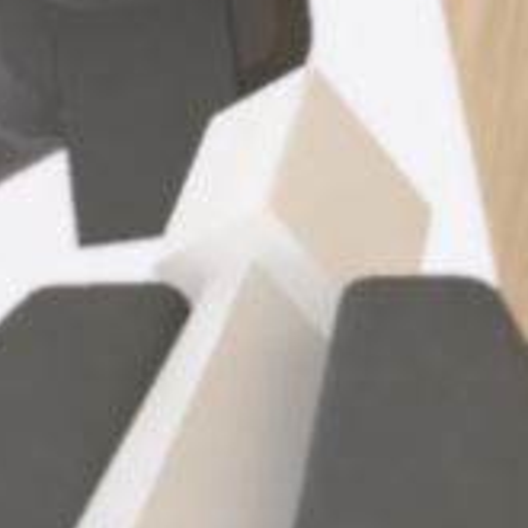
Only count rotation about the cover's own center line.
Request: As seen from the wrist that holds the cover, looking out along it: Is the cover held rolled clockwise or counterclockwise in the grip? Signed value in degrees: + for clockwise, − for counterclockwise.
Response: -31
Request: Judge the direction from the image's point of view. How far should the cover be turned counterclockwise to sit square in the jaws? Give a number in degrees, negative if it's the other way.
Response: -31
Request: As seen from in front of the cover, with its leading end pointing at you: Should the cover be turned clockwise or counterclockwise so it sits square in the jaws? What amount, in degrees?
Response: Counterclockwise, 31°
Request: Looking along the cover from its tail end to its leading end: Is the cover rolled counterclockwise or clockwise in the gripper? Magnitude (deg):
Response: Counterclockwise, 31°
